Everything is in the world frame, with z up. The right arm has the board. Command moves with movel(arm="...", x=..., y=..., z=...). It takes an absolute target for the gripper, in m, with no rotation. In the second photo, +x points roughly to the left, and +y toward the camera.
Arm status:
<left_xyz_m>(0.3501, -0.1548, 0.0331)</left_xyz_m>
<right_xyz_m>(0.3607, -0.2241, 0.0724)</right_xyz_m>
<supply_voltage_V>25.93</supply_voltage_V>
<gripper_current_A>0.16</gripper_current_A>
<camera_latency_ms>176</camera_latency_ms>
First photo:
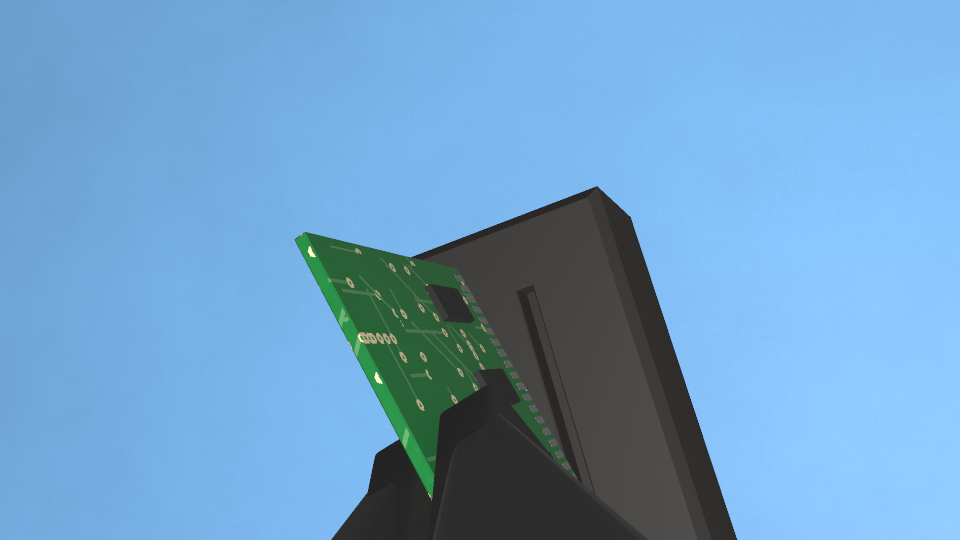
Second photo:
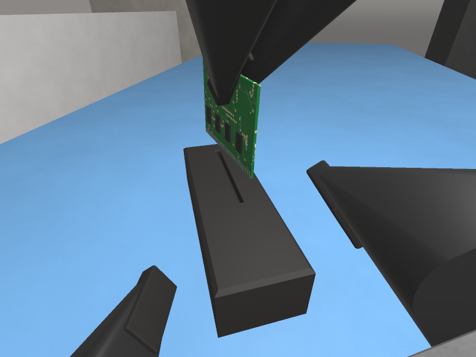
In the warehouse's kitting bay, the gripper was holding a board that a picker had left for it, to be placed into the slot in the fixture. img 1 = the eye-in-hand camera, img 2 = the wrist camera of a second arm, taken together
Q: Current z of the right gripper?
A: 0.0724 m
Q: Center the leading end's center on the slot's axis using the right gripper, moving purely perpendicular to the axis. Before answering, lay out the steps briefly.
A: Now at (0.3607, -0.2241, 0.0724)
Move by (-0.0010, 0.0048, 0.0000)
x: 0.3607 - 0.0010 = 0.3597
y: -0.2241 + 0.0048 = -0.2193
z: 0.0724 + 0.0000 = 0.0724
=> movel(arm="right", x=0.3597, y=-0.2193, z=0.0724)
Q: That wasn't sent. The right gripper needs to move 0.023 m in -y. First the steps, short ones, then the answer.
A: Now at (0.3607, -0.2241, 0.0724)
Move by (0.0000, -0.0230, 0.0000)
x: 0.3607 + 0.0000 = 0.3607
y: -0.2241 - 0.0230 = -0.2471
z: 0.0724 + 0.0000 = 0.0724
=> movel(arm="right", x=0.3607, y=-0.2471, z=0.0724)
